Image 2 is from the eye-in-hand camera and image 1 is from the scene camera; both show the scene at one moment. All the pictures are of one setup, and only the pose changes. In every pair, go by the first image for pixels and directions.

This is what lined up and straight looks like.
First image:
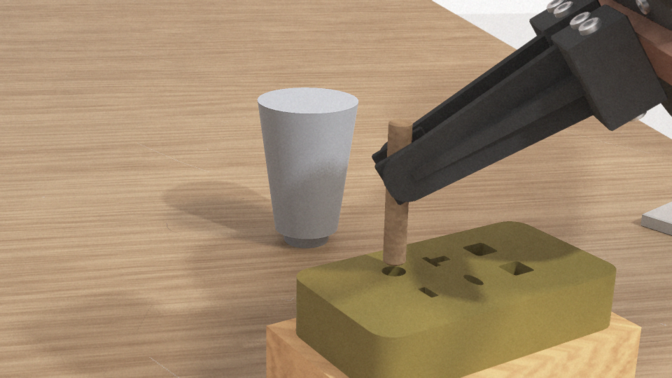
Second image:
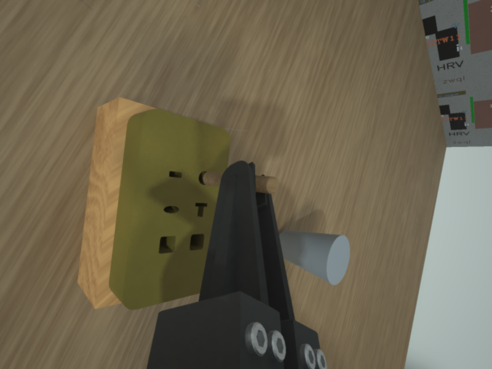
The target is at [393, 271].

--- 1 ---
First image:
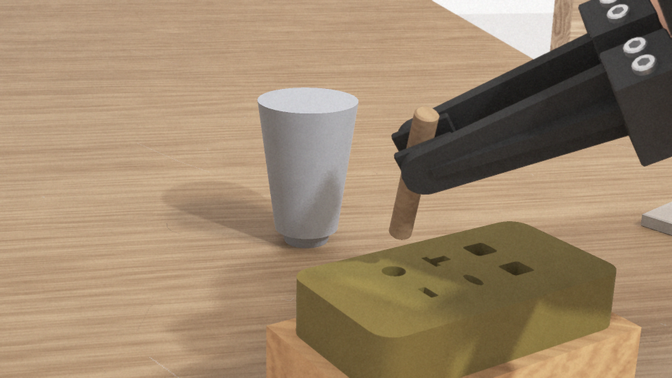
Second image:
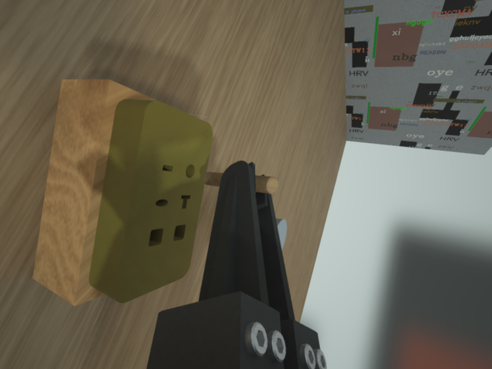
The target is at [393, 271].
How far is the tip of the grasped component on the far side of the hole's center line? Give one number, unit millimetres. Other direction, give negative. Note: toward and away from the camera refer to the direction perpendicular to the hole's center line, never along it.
+1

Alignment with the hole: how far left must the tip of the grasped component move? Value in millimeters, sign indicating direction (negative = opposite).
+1

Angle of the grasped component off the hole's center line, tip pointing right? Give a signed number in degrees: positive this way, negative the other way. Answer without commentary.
-8

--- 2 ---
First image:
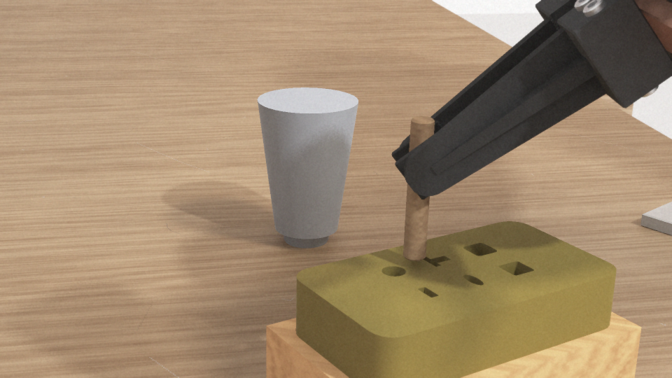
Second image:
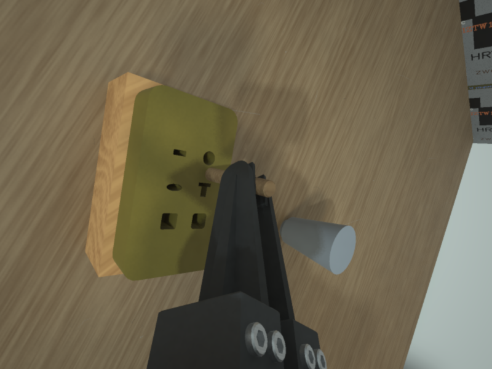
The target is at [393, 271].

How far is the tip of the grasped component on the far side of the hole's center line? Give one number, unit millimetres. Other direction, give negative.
+5

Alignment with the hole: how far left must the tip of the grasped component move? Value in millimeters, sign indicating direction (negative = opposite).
+6

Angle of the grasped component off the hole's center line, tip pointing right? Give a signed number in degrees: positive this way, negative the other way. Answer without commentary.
-1
